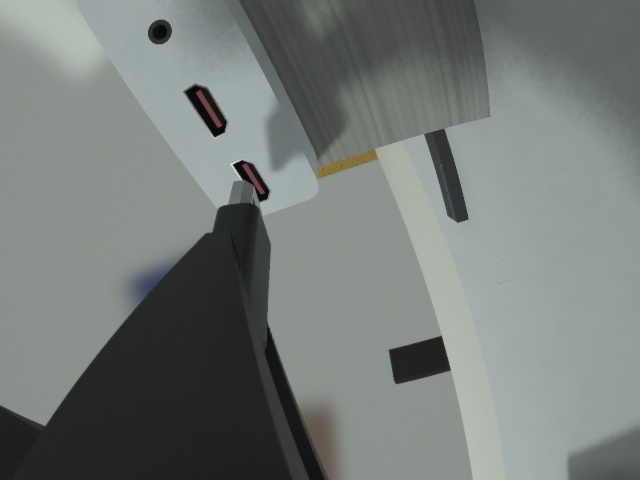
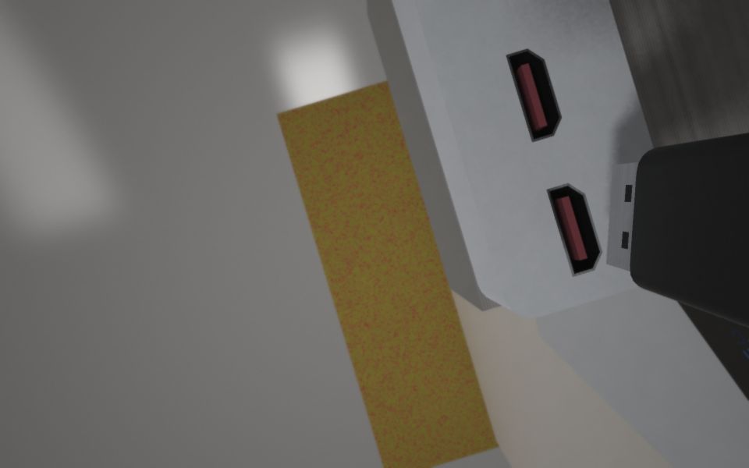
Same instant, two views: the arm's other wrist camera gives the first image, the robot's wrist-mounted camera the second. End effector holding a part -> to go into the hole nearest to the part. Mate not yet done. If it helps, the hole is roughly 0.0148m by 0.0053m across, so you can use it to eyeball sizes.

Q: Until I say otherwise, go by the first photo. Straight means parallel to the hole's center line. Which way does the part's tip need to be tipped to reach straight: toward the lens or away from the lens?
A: Away from the lens, by 6°.
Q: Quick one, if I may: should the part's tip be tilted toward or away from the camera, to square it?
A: Away
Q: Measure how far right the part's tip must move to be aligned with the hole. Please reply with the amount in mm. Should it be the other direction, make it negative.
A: 0
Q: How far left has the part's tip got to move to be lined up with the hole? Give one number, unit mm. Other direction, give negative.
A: 0
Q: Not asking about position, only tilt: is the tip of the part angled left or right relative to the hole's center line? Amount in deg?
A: left, 2°
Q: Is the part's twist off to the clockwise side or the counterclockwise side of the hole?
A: clockwise
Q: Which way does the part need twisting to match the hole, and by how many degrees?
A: Counterclockwise, 17°
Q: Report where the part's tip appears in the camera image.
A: [249, 200]
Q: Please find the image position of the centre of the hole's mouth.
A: [253, 181]
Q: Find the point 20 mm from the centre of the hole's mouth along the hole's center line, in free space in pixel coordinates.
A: [242, 229]
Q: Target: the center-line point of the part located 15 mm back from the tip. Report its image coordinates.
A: [242, 249]
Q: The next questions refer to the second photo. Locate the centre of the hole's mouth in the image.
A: [576, 228]
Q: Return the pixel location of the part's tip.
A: [624, 215]
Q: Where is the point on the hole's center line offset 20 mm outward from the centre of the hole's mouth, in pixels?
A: [659, 224]
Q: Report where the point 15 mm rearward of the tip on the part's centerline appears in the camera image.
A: [711, 223]
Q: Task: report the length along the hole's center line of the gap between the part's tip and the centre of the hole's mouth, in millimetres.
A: 12 mm
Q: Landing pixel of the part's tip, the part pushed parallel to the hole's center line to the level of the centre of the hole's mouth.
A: [582, 218]
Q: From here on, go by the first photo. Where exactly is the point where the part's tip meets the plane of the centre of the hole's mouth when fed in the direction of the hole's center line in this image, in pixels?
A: [255, 175]
